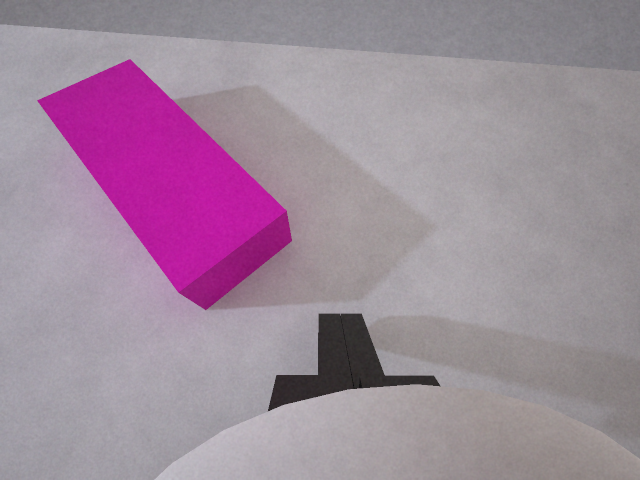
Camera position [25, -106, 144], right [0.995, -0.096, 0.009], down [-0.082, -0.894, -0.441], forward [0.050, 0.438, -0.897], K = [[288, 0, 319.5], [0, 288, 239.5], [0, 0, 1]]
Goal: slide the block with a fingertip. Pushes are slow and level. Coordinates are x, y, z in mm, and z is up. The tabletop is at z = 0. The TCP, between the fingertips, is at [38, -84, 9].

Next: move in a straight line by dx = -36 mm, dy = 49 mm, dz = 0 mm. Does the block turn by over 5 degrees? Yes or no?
No

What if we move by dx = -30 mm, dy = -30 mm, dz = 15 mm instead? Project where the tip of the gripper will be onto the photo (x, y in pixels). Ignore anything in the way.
[268, 412]
